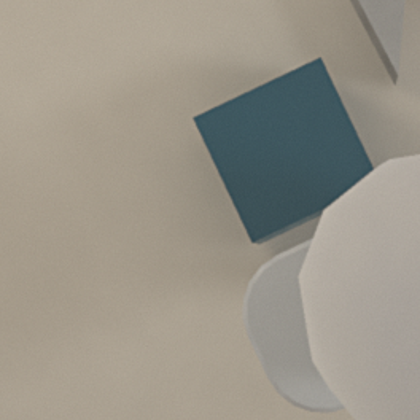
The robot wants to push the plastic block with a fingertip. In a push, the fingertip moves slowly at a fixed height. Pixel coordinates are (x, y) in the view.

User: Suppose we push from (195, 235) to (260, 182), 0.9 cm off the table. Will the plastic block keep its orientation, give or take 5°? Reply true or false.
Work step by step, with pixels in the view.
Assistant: In the view, it goes mostly right.
The center of mass is at (289, 155).
The push's line passes through the center of mass.
Pushing right, through the center of mass, slides it with almost no turn.
Answer: true
